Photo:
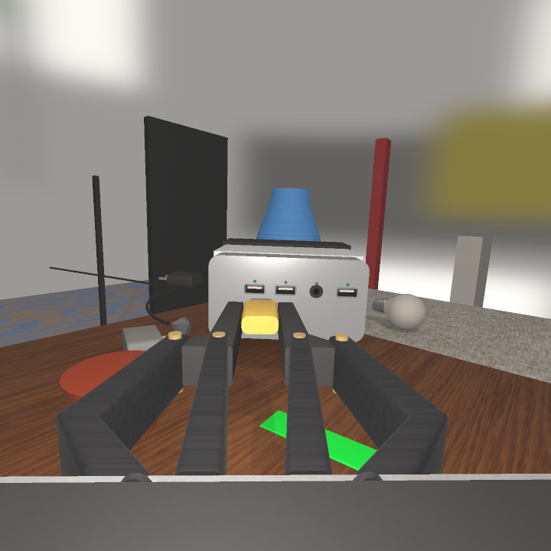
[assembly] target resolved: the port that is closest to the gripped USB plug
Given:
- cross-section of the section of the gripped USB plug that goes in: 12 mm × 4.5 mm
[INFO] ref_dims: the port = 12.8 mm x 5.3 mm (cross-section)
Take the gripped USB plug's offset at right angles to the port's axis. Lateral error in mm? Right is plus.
5.8 mm

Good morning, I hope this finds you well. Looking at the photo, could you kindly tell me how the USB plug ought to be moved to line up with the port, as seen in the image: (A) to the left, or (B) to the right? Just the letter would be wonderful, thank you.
A

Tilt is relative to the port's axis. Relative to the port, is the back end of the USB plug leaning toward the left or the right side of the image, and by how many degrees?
Toward the right side, 3 degrees

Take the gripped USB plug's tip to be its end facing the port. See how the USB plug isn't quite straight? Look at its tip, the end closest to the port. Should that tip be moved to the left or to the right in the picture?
Right

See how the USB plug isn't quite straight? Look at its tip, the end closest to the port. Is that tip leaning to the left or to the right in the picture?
Left
